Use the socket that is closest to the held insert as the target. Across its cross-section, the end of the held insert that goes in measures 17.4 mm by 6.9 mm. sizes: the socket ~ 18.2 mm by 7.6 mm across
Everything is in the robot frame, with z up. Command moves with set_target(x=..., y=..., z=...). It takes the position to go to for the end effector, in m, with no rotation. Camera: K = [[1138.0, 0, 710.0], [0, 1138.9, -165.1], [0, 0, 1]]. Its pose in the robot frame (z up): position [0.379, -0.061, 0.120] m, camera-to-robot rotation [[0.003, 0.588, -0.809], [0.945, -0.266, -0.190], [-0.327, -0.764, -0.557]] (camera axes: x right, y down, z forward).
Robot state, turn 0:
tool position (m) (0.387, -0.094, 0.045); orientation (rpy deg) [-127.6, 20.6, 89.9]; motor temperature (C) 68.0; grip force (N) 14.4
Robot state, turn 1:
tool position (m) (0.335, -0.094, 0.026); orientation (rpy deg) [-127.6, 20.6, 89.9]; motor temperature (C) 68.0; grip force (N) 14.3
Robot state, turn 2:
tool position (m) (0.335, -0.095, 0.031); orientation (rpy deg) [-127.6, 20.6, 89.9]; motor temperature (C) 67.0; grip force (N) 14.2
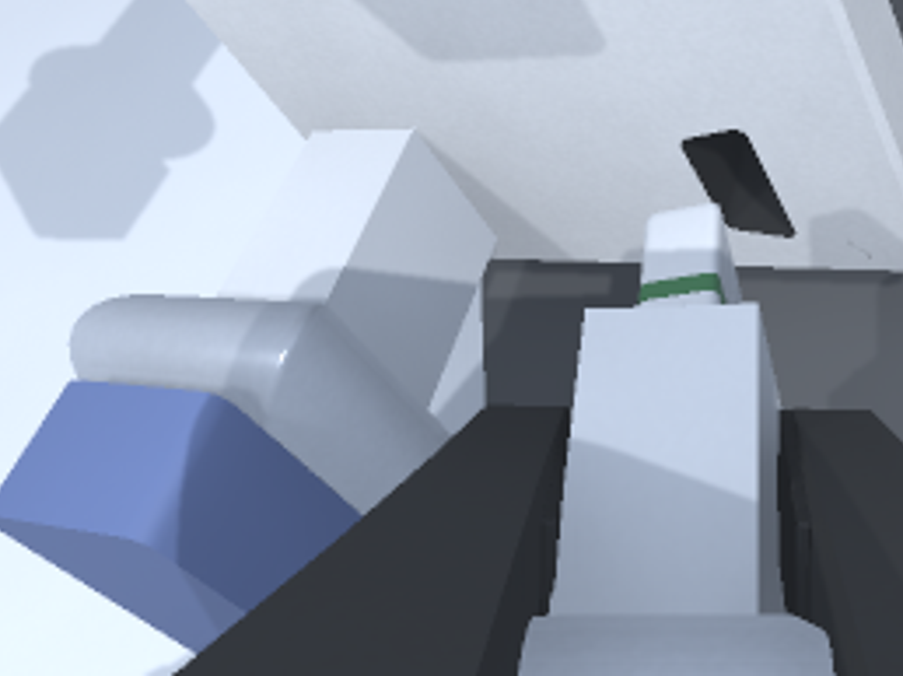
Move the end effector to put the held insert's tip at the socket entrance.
set_target(x=0.324, y=-0.093, z=0.026)

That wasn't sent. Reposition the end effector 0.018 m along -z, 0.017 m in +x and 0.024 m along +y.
set_target(x=0.352, y=-0.071, z=0.013)

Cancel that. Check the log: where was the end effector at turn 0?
(0.387, -0.094, 0.045)
